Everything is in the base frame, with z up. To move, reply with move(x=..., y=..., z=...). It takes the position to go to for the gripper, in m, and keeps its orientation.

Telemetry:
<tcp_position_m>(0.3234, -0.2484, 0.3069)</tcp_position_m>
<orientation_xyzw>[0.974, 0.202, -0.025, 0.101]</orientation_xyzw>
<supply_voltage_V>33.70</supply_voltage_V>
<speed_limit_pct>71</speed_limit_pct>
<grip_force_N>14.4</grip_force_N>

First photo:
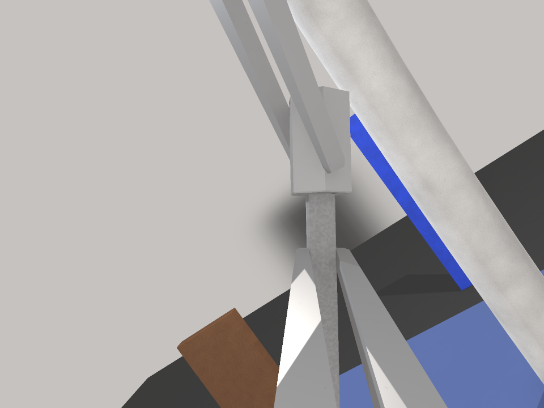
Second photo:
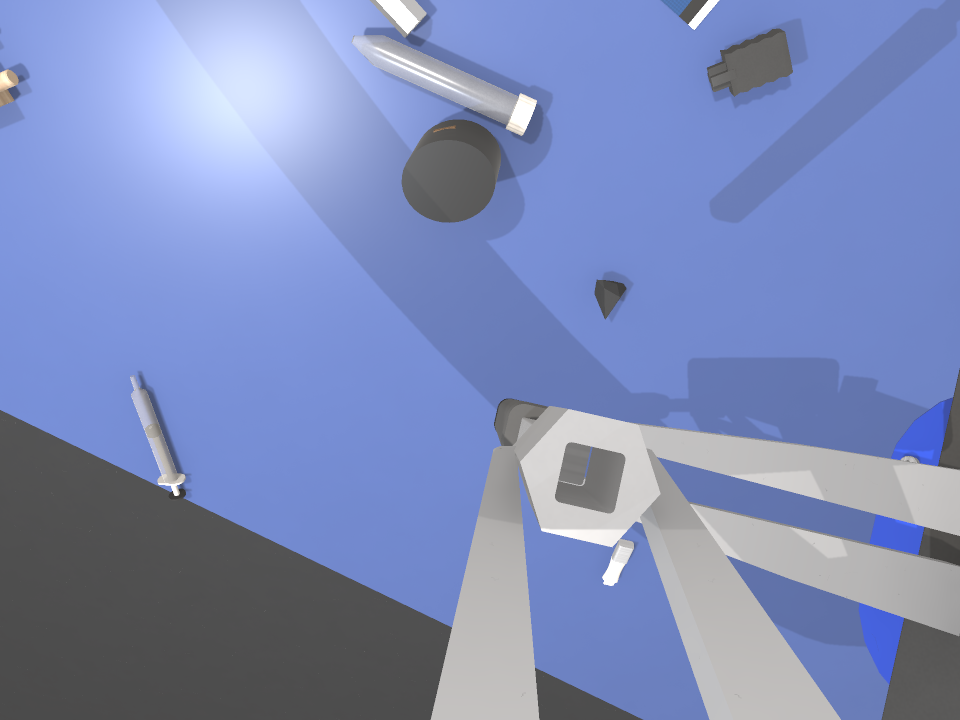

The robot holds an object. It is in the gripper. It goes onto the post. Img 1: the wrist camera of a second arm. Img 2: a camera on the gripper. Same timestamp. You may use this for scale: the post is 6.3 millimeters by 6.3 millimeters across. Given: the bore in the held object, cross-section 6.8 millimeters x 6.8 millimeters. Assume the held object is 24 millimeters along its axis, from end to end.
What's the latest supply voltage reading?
33.70 V
